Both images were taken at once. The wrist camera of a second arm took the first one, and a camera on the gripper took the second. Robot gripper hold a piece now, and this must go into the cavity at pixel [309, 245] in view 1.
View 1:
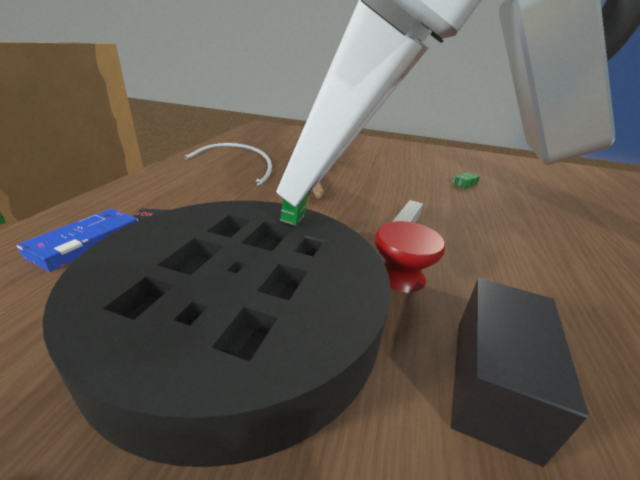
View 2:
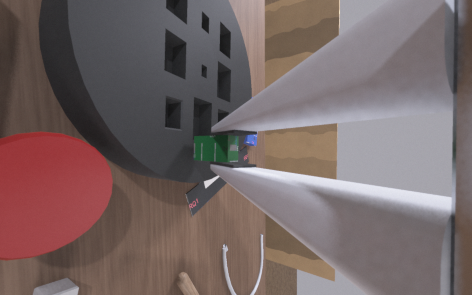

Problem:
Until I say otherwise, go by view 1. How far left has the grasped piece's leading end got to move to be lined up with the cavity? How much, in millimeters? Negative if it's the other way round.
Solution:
-11
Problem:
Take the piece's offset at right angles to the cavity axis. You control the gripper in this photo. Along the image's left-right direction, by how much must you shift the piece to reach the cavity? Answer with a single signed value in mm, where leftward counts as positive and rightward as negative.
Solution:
-11 mm
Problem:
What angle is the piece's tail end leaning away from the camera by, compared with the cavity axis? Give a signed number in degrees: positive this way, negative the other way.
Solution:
-2
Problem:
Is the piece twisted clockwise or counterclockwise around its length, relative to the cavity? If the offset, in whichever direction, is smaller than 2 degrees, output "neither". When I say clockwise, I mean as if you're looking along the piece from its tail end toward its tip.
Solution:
neither
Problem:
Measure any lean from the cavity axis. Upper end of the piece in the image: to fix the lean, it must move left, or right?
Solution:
left
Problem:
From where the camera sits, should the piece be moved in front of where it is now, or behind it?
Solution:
in front
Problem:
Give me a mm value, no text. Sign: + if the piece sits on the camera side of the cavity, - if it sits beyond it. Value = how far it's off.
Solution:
-26
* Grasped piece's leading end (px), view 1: (293, 217)
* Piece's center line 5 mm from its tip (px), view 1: (293, 210)
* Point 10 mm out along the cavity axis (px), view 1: (310, 230)
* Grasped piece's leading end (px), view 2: (199, 148)
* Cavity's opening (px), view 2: (174, 114)
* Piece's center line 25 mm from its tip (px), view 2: (228, 148)
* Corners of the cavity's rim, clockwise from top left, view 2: (166, 97), (182, 102), (181, 129), (166, 127)
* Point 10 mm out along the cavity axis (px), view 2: (186, 112)
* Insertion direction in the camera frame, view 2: [-0.86, -0.02, 0.50]
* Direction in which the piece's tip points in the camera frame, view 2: [-0.81, -0.01, 0.59]
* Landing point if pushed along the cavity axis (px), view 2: (195, 148)
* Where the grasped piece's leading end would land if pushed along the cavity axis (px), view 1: (292, 223)
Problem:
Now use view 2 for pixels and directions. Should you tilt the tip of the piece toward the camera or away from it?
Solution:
toward
